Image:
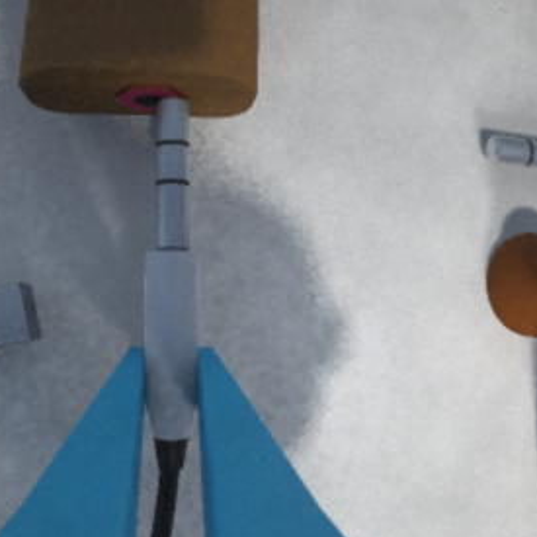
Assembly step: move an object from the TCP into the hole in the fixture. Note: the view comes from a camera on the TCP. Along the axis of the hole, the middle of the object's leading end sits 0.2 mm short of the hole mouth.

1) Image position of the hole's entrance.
x=151, y=100
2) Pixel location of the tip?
x=173, y=99
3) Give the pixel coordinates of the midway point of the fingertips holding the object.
x=171, y=364
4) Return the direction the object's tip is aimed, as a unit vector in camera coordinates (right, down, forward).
[0.01, -1.00, -0.08]
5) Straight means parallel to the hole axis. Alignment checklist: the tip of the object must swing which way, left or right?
right
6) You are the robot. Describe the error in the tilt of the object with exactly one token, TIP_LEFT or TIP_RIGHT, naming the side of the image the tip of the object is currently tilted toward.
TIP_LEFT
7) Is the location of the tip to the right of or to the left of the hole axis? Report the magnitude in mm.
4.2 mm right
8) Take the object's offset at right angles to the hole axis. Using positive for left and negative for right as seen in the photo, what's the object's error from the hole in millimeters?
-4.2 mm
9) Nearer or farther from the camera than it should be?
nearer
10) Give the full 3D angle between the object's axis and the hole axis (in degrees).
2.3
